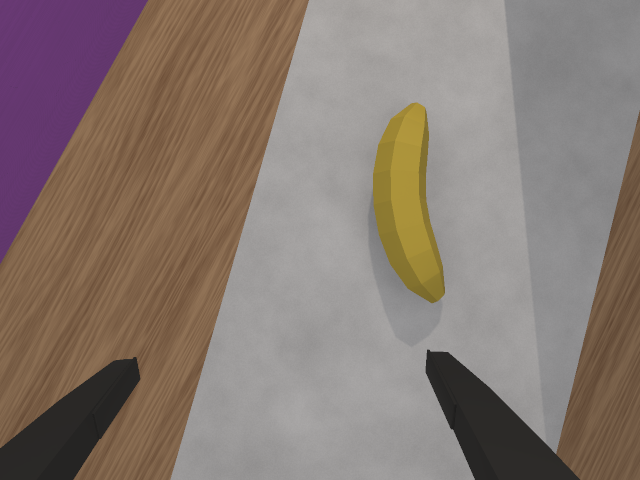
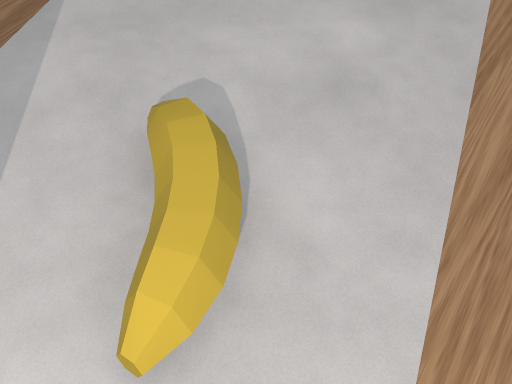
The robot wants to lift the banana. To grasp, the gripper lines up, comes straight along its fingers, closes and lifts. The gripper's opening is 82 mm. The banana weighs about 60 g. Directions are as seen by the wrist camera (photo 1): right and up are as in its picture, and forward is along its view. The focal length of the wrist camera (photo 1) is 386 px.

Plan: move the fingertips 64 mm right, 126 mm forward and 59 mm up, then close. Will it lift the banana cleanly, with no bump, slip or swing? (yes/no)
yes
